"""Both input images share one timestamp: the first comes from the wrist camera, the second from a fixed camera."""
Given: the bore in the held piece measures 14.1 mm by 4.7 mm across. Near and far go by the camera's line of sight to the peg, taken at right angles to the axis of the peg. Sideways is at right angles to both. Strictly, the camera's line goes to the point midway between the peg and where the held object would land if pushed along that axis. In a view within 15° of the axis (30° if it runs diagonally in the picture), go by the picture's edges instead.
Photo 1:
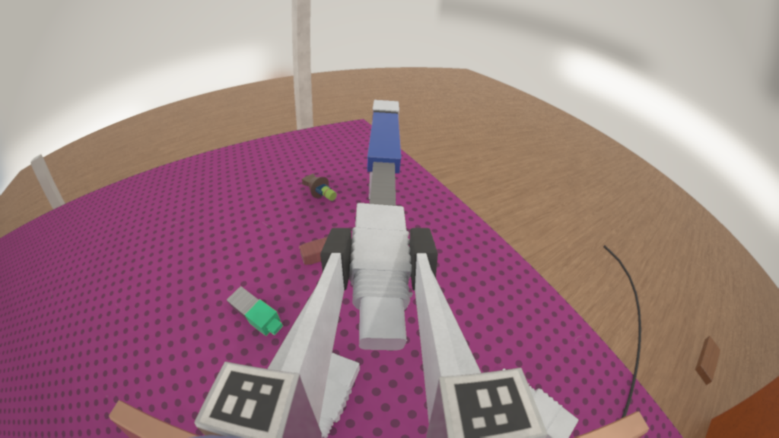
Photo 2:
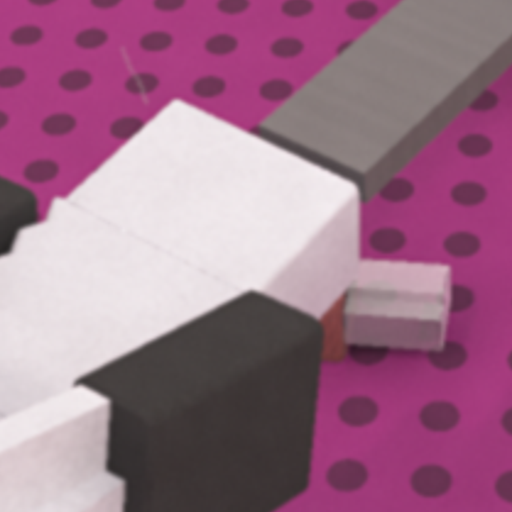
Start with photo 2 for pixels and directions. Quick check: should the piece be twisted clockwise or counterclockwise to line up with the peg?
counterclockwise
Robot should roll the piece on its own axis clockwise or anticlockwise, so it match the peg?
anticlockwise
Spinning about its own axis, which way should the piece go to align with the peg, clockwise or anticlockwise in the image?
It should go anticlockwise.
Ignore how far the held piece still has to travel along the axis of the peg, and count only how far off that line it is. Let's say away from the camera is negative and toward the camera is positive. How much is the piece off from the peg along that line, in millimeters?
-1 mm
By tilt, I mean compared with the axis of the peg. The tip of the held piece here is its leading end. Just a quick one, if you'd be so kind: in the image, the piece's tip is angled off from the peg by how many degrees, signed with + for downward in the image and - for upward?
-2.5°
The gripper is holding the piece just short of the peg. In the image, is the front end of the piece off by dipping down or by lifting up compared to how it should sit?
up
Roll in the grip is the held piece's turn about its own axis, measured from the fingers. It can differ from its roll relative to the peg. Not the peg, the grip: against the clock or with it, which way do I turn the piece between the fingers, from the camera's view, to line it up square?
against
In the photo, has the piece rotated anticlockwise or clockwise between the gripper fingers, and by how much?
It has rotated 7.9° clockwise between the fingers.
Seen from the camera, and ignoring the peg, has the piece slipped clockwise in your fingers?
Yes
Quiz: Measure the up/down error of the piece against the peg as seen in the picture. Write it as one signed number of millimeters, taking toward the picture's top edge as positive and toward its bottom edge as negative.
+1 mm
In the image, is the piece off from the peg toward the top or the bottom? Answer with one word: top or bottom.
top
